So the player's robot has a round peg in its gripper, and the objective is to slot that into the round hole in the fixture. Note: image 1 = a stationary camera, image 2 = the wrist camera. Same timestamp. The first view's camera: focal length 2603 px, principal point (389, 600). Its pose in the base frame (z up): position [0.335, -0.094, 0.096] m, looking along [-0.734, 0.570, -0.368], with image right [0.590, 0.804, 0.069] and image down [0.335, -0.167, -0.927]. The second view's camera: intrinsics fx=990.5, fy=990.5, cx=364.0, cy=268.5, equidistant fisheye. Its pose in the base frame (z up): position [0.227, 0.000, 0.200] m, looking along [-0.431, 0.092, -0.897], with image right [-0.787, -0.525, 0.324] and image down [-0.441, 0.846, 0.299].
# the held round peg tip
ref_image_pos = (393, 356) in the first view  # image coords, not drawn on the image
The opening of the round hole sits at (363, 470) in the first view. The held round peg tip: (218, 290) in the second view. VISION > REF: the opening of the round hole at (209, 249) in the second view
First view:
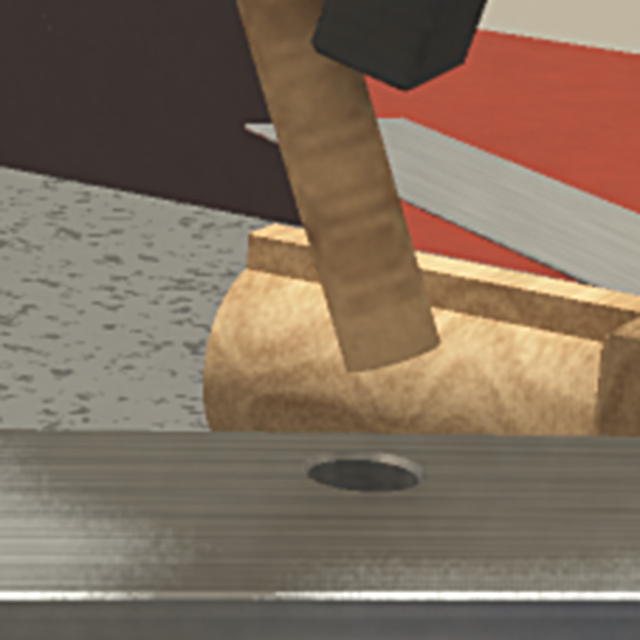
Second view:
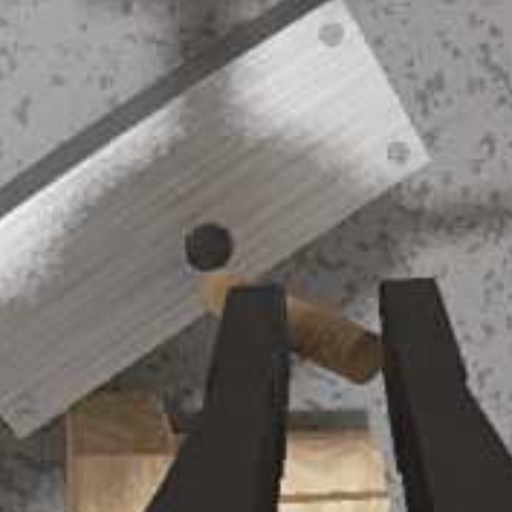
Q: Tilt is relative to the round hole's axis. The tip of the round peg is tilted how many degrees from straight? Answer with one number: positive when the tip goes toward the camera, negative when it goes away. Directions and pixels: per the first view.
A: +6°
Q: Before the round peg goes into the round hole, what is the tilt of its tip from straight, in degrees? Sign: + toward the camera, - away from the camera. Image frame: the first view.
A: +6°
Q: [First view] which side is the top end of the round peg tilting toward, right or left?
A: left
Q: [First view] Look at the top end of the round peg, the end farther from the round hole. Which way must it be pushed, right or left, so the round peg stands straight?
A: Right
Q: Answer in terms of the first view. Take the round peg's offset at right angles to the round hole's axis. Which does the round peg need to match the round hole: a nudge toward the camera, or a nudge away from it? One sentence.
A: It needs a nudge toward the camera.
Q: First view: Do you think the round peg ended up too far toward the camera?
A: No
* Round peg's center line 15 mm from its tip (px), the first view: (342, 181)
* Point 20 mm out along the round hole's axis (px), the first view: (380, 233)
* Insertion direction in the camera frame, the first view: [-0.07, 0.93, 0.37]
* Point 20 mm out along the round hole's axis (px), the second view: (231, 283)
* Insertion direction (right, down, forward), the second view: [-0.32, -0.30, 0.90]
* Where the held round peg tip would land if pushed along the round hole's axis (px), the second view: (209, 275)
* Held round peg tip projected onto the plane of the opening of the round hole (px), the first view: (386, 454)
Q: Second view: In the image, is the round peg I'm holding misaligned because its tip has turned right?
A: No
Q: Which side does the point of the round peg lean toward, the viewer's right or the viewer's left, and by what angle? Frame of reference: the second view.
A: The viewer's left, 21°
